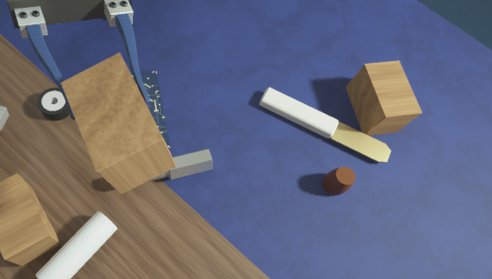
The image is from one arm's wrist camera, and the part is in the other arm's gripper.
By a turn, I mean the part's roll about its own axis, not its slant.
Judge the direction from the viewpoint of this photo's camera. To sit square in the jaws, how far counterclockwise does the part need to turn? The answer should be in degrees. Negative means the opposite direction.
-21
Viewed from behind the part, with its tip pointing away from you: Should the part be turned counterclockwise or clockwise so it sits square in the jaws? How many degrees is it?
counterclockwise, 21°
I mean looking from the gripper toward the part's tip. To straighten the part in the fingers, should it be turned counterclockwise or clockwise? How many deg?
counterclockwise, 21°
